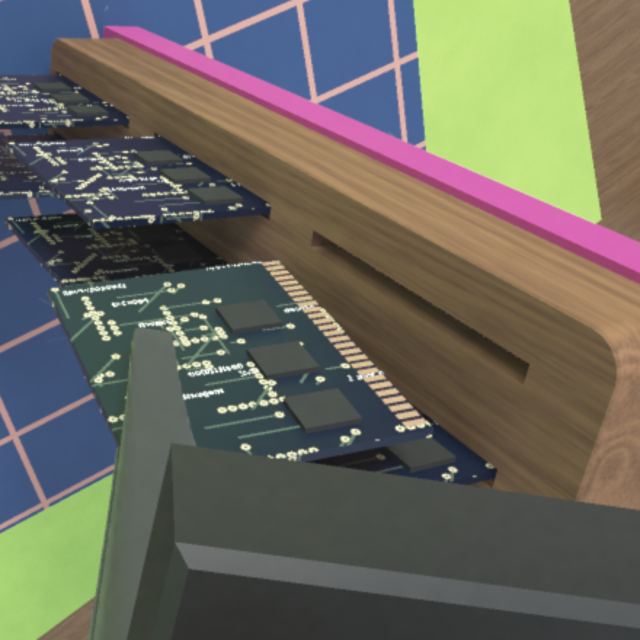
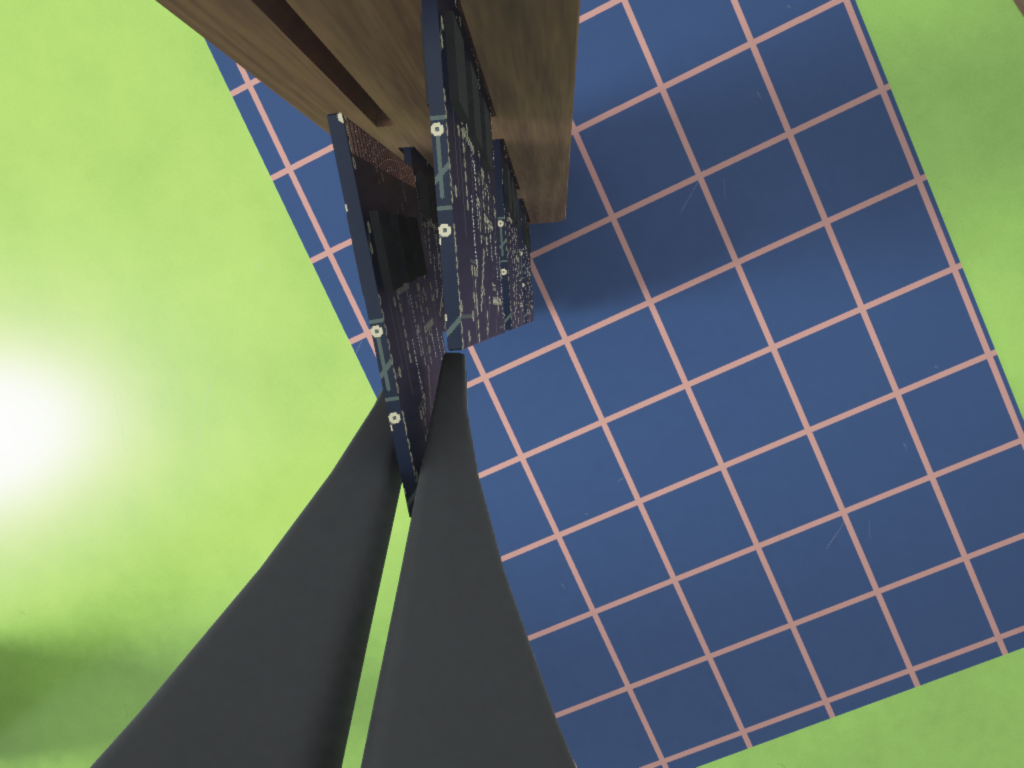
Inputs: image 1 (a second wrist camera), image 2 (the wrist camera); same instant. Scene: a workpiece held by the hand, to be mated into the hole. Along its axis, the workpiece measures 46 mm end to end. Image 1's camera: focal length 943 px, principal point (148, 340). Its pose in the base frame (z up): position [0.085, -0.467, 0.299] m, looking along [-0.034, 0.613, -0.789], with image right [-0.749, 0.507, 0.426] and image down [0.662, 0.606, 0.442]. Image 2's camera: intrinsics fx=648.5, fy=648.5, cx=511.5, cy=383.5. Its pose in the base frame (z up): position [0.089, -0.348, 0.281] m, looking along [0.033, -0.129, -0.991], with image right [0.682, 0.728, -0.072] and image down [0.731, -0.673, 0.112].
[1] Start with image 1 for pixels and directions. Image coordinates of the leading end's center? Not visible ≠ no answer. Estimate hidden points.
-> (345, 336)
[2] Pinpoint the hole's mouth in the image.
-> (404, 297)
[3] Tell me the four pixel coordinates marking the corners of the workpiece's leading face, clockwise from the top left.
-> (280, 260), (431, 425), (429, 433), (279, 268)
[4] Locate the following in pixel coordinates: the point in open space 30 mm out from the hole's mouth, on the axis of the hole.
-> (257, 317)
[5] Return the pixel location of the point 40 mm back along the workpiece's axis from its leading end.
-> (122, 371)
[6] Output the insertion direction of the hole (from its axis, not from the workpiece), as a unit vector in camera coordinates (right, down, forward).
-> [0.90, -0.13, 0.41]
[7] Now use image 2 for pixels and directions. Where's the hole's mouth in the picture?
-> (334, 70)
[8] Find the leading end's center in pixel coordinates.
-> (381, 147)
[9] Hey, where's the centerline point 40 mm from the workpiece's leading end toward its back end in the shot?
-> (431, 409)
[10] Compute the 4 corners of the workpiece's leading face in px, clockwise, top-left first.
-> (328, 115), (343, 113), (411, 166), (403, 167)
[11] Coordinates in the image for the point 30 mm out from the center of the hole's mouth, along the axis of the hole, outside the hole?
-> (353, 280)
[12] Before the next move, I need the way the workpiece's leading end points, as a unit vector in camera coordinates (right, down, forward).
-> [-0.15, -0.96, -0.22]
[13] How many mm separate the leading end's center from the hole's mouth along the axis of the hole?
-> 11.3 mm
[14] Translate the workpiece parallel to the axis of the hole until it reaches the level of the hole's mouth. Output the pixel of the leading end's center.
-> (374, 66)
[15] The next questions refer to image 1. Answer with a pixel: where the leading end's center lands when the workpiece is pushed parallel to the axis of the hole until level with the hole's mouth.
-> (397, 328)
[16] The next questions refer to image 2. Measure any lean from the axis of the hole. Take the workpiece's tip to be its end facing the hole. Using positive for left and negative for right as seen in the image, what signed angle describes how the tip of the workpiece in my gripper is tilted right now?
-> 6.4°
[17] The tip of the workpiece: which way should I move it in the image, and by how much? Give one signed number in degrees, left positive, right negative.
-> -6.4°
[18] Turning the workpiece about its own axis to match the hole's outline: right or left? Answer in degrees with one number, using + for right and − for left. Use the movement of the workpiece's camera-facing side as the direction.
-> -4.3
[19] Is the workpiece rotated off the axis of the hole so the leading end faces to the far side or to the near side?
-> near side
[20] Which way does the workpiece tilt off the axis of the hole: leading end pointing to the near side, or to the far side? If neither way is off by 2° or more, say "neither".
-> near side
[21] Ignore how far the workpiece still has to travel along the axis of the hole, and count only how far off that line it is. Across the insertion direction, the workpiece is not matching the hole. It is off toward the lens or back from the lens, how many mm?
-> Toward the lens, 1.7 mm.
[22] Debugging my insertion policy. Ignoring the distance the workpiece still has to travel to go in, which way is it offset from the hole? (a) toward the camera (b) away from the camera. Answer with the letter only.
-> a
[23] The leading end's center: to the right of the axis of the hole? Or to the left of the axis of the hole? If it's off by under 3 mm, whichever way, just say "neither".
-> right
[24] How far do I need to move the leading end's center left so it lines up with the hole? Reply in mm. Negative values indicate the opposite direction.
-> 5.8
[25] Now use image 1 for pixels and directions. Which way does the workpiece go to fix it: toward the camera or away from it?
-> Toward the camera, 3.0 mm.
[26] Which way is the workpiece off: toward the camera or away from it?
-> Away from the camera, 3.0 mm.
